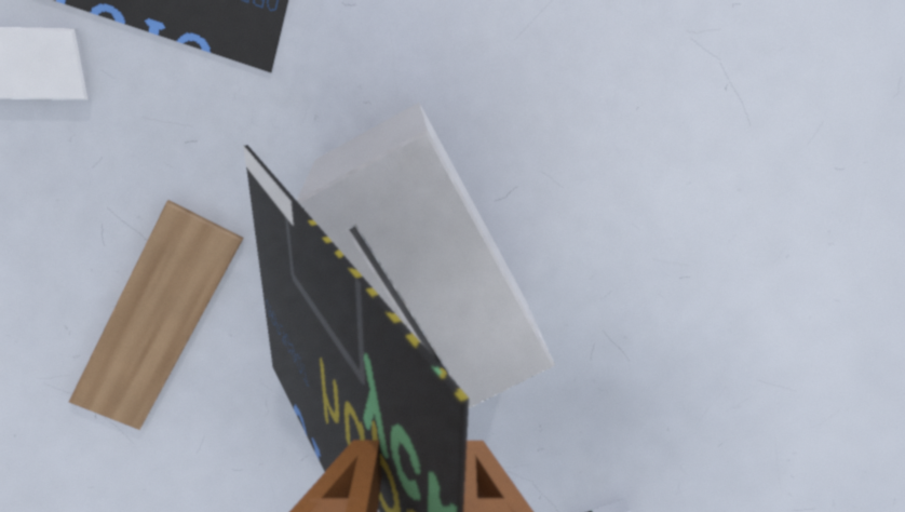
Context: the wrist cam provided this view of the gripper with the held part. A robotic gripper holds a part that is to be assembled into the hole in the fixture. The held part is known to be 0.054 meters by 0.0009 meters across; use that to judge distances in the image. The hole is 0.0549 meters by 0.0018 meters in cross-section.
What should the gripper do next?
Swing the part's rear end 25° to the left, pivoting on its tip. Roll it 28° anticlockwise, as seen from its rear end. Move the part 35 mm to the right and 17 mm away from the viewer. Then push it straight in.
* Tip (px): (261, 265)
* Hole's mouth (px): (405, 313)
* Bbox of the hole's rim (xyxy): [349, 229, 455, 388]
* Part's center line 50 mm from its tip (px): (343, 400)
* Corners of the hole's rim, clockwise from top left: (349, 232), (356, 229), (455, 385), (449, 388)
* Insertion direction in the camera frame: [-0.10, -0.38, 0.92]
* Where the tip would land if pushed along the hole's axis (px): (276, 233)
